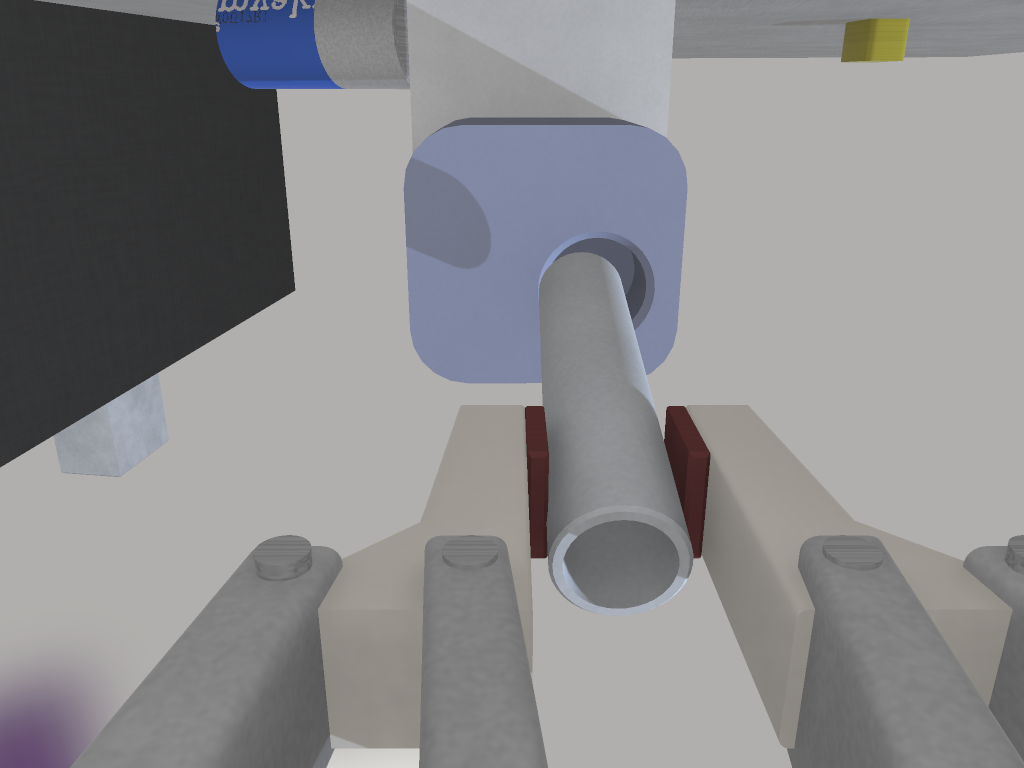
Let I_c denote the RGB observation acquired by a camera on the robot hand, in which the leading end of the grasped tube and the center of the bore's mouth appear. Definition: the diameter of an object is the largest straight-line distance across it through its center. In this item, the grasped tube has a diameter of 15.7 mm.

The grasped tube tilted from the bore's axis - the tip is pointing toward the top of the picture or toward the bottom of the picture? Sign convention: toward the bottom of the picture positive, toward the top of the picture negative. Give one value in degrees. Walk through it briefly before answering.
Tip at (580, 291)
50 mm back along its center line: (602, 437)
If it were straight, that would be at (612, 383)
The difference has a component of 55.9 px toward the bottom of the picture
At about 7.01 px/mm, that's 55.9 / 7.01 = 8.0 mm
Its rear end leans asin(8.0 / 50) = 9° that way, so its tip points toward the top of the picture
Answer: -9
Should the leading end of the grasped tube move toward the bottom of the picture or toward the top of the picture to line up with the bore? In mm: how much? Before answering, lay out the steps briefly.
Tip at (580, 291), bore at (596, 290)
Gap along the axis ≈ 8.3 mm
Pushed straight in, it lands at (577, 281)
Its miss has a component of 8.5 px toward the top of the picture
Scale that way ≈ 4.96 px/mm
Offset = 8.5 / 4.96 = 1.7 mm
Answer: 1.7 mm down
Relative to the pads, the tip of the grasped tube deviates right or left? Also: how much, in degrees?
1 degree right
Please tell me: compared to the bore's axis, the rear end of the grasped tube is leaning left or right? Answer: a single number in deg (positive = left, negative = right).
+1
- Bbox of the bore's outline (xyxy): [545, 239, 647, 338]
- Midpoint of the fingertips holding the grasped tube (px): (603, 453)
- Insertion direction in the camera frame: [0.00, -0.35, 0.94]
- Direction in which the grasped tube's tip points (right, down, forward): [0.02, -0.49, 0.87]
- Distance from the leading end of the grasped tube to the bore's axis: 4.2 mm
